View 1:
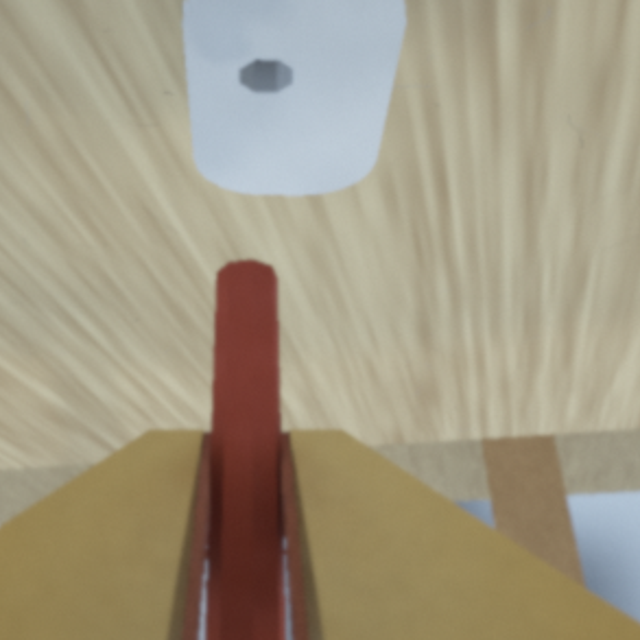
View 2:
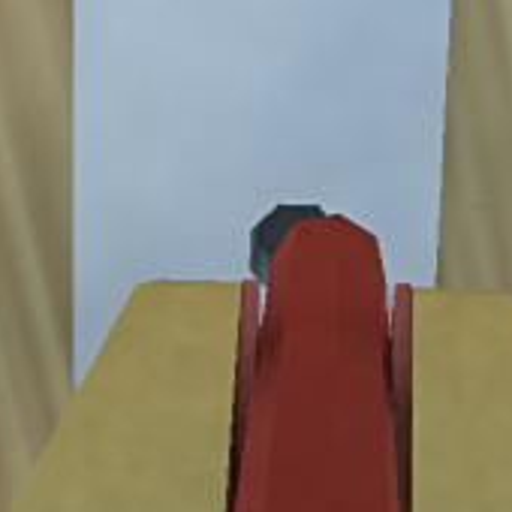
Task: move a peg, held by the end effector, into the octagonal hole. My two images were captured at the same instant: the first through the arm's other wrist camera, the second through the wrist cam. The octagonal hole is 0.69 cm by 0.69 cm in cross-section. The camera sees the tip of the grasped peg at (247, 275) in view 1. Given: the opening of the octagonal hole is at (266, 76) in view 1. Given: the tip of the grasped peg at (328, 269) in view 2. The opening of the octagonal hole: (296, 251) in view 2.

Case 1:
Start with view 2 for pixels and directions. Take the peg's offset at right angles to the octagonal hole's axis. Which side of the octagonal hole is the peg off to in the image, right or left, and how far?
Right, 2.4 mm

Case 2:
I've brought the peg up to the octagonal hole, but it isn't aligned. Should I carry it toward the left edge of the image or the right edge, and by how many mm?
The left edge, 2.4 mm

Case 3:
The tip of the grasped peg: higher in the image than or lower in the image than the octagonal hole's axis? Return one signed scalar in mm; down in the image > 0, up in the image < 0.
-3.6

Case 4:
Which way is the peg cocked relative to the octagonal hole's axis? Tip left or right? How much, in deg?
0°

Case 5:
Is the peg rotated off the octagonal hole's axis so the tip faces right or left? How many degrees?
0°

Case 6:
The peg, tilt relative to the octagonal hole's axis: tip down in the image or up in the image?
up

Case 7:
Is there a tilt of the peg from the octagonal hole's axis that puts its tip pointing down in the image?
no
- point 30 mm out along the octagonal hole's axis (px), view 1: (268, 301)
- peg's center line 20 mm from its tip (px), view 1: (246, 462)
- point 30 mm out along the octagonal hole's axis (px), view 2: (285, 343)
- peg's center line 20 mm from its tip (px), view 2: (323, 376)
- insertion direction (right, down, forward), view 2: [0.07, -0.29, 0.96]
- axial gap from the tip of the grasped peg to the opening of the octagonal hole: 25.4 mm
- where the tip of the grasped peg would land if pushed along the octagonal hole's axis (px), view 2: (330, 203)
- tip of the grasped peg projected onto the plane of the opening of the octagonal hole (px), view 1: (248, 93)

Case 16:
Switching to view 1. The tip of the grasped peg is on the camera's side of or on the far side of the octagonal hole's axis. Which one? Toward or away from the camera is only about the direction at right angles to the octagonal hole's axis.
far side

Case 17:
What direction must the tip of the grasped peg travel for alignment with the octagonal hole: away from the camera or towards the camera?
towards
